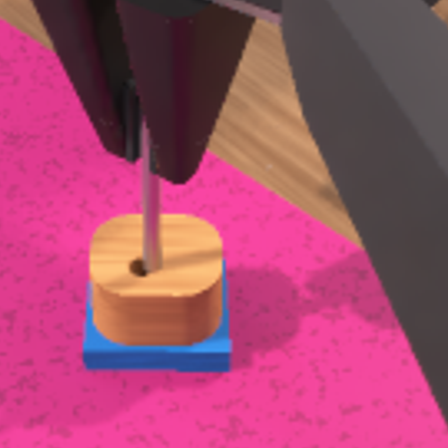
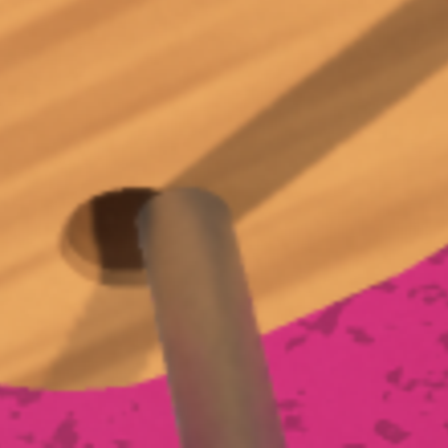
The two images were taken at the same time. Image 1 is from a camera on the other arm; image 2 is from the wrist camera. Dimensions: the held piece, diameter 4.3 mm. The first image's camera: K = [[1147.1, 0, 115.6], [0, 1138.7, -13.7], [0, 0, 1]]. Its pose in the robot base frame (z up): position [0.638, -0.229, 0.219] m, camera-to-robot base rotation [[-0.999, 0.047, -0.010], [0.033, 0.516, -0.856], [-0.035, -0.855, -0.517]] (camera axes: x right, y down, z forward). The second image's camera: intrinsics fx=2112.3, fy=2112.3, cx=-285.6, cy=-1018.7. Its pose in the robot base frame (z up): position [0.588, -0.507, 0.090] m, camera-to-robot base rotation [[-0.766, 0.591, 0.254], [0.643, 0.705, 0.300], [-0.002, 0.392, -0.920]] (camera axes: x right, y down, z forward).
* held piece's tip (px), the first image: [152, 266]
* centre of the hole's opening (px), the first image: [141, 265]
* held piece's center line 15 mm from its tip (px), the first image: [151, 218]
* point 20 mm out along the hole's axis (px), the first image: [139, 201]
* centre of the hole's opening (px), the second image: [132, 238]
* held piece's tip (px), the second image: [184, 220]
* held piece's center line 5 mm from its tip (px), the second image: [207, 327]
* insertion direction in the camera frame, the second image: [0.00, -0.39, 0.92]
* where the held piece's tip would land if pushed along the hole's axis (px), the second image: [183, 217]
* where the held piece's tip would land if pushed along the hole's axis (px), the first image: [152, 266]

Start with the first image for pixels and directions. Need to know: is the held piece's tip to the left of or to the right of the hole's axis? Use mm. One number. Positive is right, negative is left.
+2.6

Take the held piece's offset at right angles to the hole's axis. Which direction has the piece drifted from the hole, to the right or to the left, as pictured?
It has drifted to the right.

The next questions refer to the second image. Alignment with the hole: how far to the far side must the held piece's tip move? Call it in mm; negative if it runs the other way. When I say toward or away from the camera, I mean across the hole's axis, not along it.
+0.9
